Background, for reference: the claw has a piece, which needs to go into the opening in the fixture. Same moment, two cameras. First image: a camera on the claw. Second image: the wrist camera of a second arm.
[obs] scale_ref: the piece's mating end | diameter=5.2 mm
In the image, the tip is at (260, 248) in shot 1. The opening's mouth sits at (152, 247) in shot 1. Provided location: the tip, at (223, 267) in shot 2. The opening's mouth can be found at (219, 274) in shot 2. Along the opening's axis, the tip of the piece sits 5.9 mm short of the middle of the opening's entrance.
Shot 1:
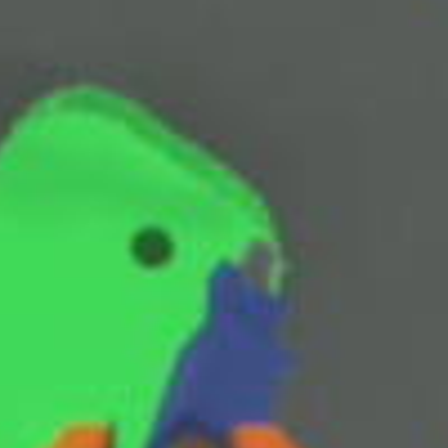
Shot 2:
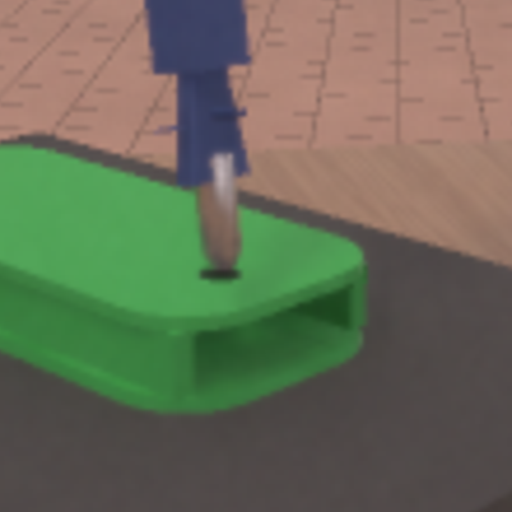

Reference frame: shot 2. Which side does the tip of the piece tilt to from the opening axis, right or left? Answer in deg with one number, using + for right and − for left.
6.7
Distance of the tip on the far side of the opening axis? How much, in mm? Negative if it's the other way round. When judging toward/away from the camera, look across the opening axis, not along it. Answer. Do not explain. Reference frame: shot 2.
-14.1
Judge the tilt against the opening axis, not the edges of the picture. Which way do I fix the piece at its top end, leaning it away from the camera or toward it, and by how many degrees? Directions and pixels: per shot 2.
Toward the camera, 9.7°
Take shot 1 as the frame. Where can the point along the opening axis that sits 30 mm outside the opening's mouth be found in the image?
(138, 340)
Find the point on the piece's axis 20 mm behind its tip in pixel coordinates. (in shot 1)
(236, 330)
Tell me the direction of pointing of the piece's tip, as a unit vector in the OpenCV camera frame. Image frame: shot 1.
[0.24, -0.40, 0.89]
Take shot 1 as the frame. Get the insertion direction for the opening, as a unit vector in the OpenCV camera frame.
[0.09, -0.27, 0.96]
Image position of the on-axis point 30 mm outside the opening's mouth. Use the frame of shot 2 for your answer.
(221, 50)
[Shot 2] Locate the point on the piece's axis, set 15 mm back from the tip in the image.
(210, 146)
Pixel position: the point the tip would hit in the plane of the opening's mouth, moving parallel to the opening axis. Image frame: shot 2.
(223, 312)
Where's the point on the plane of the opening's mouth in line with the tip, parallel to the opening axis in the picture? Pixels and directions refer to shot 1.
(259, 232)
